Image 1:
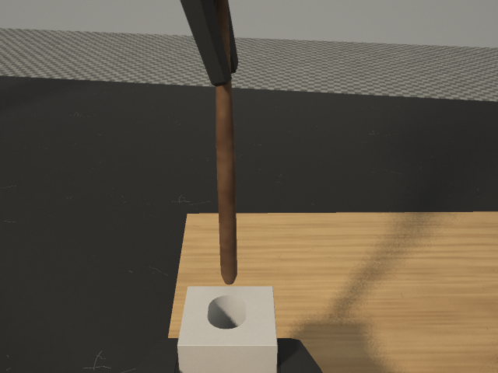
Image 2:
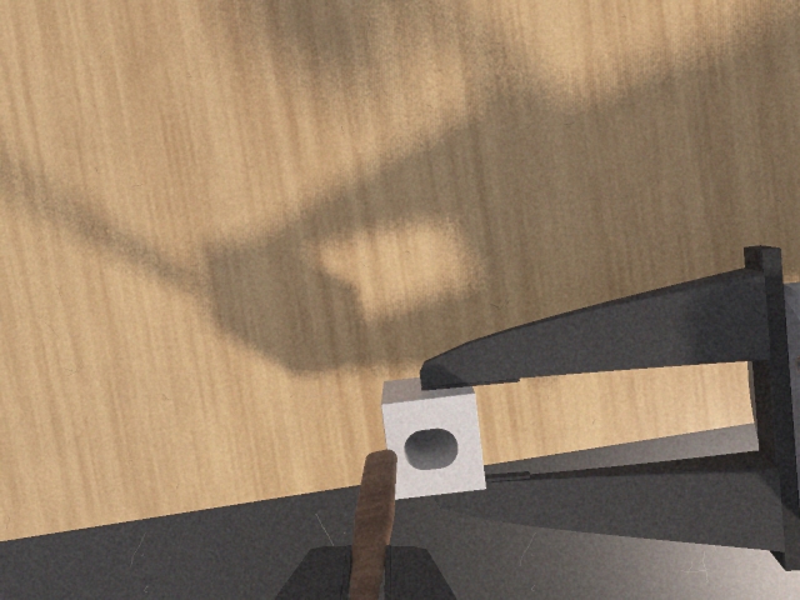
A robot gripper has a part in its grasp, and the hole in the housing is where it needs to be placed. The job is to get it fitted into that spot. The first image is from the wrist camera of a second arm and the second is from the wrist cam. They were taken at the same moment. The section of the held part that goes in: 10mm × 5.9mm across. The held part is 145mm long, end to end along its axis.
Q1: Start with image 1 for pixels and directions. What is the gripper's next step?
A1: Twist the part 6° clockwise, as seen from its rear end. Shift the part 16 mm toward the camera. Then guide it straight in.

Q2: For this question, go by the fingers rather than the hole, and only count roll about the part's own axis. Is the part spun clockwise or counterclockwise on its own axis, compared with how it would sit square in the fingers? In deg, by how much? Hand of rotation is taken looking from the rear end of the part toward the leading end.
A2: counterclockwise, 13°
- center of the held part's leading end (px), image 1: (229, 279)
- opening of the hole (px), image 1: (227, 311)
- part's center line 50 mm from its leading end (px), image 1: (225, 152)
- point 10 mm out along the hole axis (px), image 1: (226, 287)
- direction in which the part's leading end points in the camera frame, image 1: [0.01, 0.90, 0.43]
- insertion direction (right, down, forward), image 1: [0.00, 0.90, 0.44]
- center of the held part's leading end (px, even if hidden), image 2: (381, 455)
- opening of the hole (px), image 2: (431, 449)
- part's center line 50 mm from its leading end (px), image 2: (374, 515)
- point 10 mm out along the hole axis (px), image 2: (432, 458)
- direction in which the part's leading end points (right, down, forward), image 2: [0.02, -0.11, 0.99]
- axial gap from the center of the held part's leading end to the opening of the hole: 2 mm
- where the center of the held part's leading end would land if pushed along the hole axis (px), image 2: (381, 454)
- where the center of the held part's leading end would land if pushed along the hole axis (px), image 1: (229, 283)

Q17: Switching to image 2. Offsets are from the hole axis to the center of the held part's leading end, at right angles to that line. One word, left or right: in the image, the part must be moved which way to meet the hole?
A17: right

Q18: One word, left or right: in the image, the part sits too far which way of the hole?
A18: left
